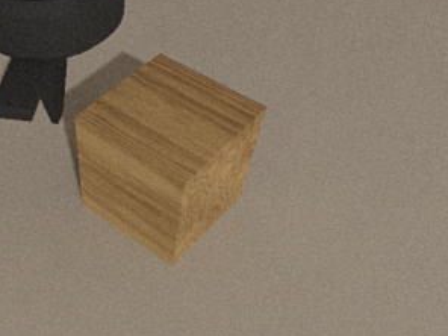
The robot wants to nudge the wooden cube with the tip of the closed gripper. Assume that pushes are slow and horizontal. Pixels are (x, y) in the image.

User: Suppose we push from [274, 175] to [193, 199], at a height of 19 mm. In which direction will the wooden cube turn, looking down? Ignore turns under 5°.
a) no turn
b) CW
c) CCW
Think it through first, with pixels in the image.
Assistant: In the image, it goes mostly left.
The center of mass is at [166, 160]. Projected to the push's height, it's at [164, 175].
The push's line passes below the center of mass.
Pushing left, below the center of mass, turns it clockwise.
Answer: b
